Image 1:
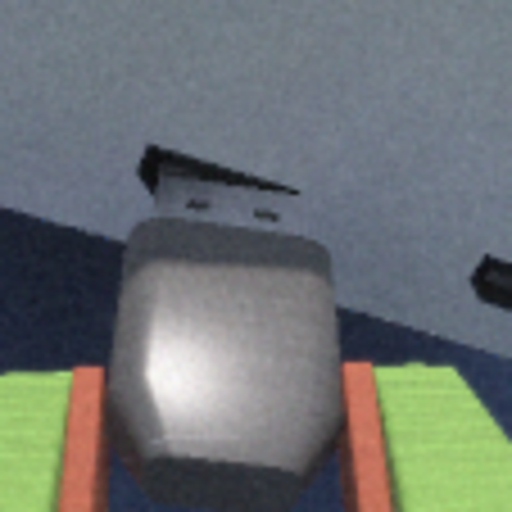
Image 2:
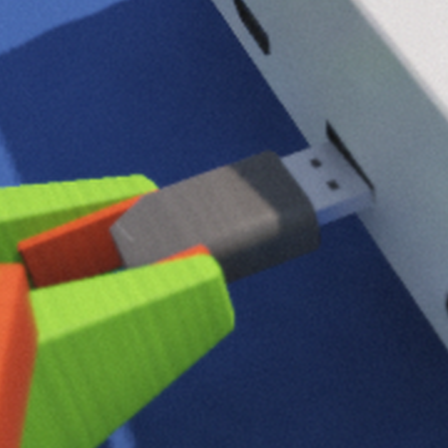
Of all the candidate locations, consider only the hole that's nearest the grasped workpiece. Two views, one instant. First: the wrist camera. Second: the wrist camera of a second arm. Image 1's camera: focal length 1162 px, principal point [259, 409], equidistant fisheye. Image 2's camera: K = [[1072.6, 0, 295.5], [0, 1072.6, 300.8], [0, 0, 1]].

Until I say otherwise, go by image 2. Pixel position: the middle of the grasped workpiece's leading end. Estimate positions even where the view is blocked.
[353, 176]

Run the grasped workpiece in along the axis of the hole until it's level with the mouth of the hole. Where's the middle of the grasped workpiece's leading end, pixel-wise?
[355, 175]

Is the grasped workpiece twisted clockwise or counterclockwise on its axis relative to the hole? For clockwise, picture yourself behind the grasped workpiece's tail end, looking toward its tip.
counterclockwise

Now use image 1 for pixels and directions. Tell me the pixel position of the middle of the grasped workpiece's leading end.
[229, 203]

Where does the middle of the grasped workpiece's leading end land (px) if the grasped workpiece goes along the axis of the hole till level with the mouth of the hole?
[229, 201]

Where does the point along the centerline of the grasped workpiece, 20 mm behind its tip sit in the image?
[225, 345]

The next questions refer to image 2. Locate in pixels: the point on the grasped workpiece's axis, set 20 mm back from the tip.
[224, 224]

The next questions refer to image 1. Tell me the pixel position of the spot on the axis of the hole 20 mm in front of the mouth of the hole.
[213, 333]

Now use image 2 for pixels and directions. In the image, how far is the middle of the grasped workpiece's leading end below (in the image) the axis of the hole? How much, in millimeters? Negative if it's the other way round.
+1.8

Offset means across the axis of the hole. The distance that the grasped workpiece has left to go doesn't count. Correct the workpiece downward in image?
No

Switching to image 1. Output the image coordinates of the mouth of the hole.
[214, 190]

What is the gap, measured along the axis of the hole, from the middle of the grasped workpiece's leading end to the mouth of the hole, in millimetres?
0.3 mm

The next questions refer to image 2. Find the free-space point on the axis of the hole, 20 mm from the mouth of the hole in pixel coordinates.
[222, 214]

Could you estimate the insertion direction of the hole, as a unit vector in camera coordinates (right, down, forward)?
[0.90, -0.37, 0.21]

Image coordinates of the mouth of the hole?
[349, 164]
